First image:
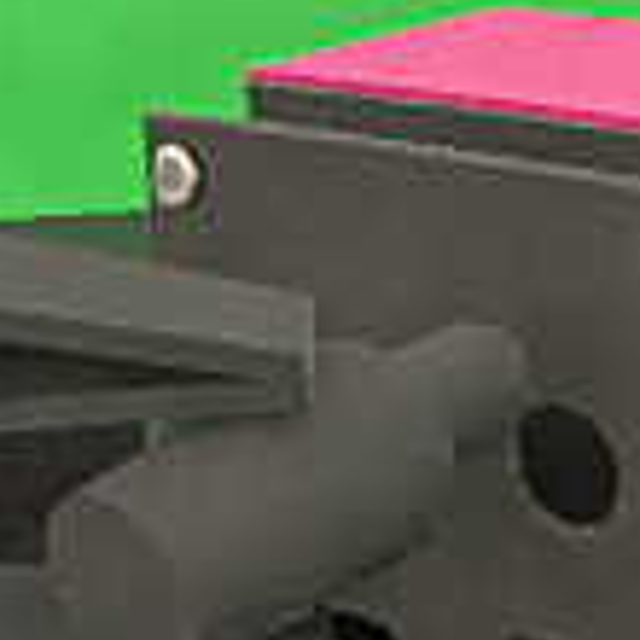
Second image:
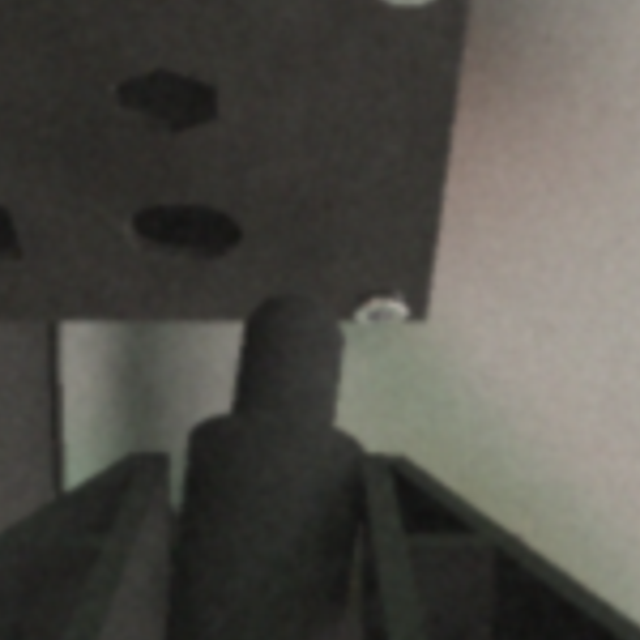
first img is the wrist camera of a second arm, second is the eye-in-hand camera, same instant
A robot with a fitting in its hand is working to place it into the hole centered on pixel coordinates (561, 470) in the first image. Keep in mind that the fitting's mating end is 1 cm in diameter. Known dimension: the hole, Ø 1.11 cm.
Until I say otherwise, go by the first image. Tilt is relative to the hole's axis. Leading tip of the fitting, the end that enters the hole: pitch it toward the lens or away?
Away
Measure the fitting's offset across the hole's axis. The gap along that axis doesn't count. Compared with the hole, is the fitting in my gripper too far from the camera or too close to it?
It's too close to the camera.
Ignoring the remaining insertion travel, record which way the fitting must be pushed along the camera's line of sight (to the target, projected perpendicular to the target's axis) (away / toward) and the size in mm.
Away, 6.1 mm
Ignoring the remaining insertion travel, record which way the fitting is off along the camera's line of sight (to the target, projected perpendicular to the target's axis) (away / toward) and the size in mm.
Toward, 6.1 mm
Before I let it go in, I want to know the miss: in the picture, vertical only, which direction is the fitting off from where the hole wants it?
Up
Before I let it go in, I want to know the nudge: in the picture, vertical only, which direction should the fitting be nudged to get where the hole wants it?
Down
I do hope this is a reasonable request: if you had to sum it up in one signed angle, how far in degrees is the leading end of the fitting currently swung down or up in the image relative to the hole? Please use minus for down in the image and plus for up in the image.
+4°
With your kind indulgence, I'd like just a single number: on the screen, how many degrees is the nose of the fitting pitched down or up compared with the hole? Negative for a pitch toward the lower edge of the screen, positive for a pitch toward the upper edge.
+4°
